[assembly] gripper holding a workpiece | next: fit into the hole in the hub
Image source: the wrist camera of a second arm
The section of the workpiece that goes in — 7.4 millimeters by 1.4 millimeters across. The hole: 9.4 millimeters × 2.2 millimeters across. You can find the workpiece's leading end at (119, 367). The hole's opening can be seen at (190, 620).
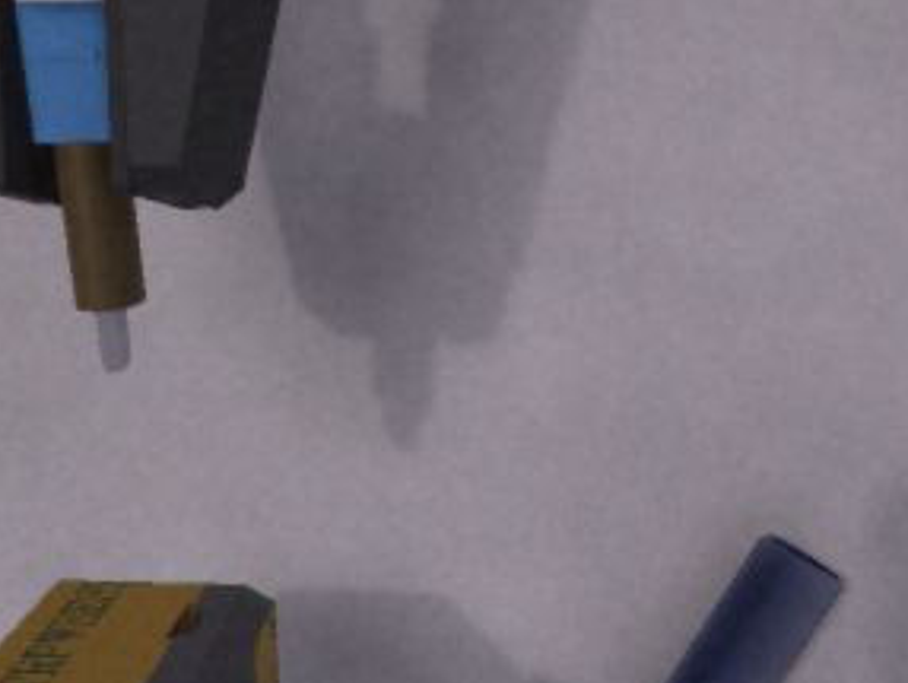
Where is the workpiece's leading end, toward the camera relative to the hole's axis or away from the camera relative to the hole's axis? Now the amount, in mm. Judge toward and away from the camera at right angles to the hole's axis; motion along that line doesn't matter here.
Away, 4.7 mm
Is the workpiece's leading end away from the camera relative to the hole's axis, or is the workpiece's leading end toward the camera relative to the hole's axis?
Away
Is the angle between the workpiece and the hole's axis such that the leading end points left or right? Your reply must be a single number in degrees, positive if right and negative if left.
3
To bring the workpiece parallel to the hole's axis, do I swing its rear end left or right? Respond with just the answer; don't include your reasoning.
Right
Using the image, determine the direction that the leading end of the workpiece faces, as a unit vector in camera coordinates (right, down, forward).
[0.02, 0.93, 0.37]
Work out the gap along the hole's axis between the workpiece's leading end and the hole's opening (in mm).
20.7 mm
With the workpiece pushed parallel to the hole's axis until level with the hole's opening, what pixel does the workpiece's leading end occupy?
(137, 604)
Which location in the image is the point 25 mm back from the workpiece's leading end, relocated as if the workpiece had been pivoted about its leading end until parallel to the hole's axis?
(93, 35)
